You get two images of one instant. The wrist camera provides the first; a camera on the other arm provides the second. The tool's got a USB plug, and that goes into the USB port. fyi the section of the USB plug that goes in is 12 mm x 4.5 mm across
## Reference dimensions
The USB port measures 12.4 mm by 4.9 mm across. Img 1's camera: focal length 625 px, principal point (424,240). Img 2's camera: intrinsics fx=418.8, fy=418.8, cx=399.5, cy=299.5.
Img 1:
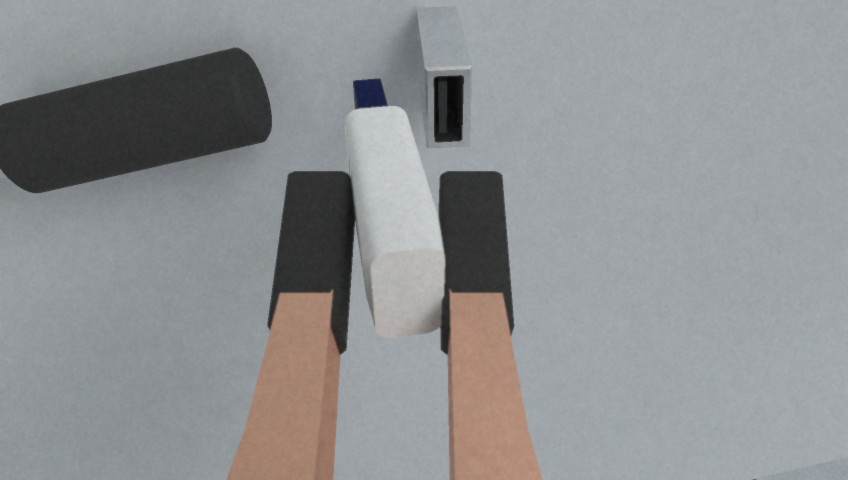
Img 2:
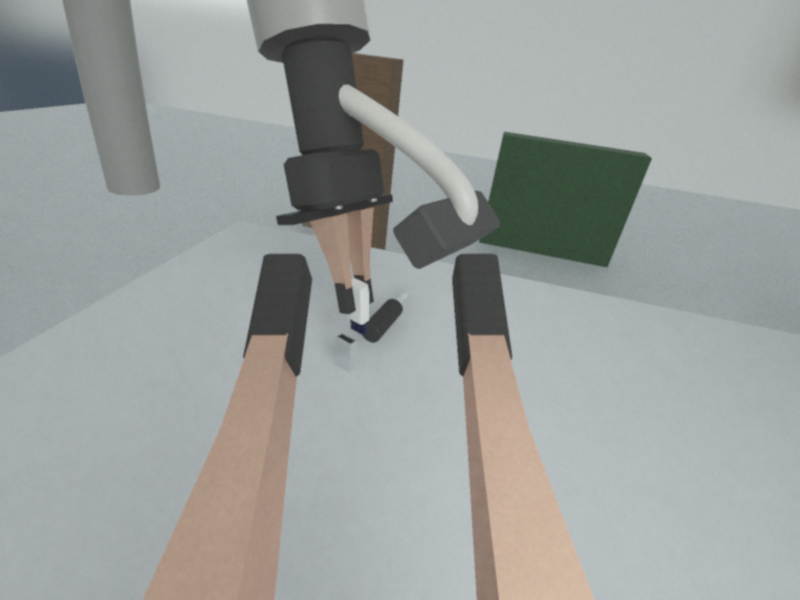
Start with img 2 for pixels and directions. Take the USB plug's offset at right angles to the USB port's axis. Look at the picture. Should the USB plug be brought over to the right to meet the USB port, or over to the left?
left

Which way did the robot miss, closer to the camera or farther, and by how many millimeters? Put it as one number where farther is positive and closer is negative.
+10.0 mm

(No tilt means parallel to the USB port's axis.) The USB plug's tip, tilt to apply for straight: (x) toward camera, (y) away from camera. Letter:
x

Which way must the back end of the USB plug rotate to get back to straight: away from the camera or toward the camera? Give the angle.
Away from the camera, 5°

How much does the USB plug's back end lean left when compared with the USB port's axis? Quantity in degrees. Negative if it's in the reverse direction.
+4

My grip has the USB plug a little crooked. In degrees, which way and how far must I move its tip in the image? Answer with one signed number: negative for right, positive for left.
4°

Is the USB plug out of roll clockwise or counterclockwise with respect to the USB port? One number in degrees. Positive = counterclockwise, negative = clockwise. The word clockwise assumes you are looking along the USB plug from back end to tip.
-1
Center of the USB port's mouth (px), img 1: (448,110)
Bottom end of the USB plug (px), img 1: (368,112)
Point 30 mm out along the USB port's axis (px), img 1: (469,225)
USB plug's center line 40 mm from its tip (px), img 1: (405,281)
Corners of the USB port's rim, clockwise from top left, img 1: (433,76), (463,75), (462,141), (434,142)
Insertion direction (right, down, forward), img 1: [-0.06, -0.66, 0.75]
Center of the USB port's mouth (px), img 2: (346,338)
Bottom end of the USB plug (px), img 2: (358,330)
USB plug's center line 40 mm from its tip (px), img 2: (357,286)
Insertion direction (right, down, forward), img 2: [-0.11, 0.85, 0.52]
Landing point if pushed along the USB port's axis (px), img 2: (358,331)
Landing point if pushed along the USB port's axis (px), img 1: (368,111)
